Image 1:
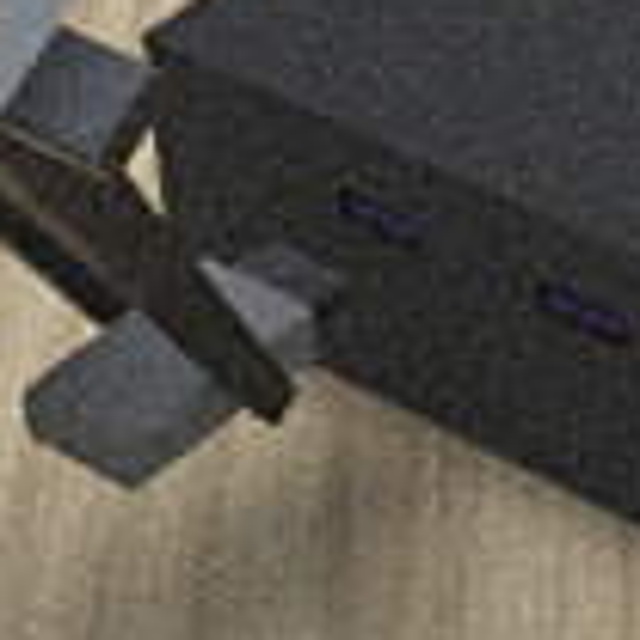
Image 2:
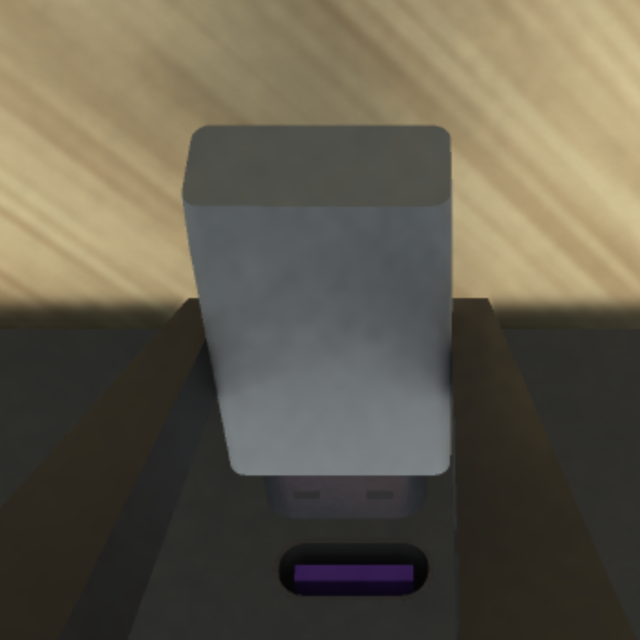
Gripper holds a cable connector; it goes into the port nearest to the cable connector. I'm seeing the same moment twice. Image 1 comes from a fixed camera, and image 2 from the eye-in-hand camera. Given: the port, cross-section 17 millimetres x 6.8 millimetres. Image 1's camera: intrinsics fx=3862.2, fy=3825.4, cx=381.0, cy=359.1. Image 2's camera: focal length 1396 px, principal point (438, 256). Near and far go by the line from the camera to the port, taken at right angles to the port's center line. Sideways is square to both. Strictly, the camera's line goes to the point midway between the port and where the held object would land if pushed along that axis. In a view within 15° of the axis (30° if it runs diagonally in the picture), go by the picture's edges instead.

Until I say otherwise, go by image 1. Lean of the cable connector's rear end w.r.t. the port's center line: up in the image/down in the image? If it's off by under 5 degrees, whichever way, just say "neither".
neither

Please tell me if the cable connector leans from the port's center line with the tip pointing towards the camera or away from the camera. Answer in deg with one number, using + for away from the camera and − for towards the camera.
0

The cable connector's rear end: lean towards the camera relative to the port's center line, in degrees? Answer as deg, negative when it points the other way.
0
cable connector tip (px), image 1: (306, 272)
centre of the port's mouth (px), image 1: (377, 220)
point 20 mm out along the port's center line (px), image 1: (287, 286)
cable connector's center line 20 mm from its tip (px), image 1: (213, 340)
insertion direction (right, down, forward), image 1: [0.65, -0.50, 0.57]
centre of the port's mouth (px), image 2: (353, 569)
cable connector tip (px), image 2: (346, 492)
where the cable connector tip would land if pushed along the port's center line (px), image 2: (353, 568)
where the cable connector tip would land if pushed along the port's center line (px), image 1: (377, 220)
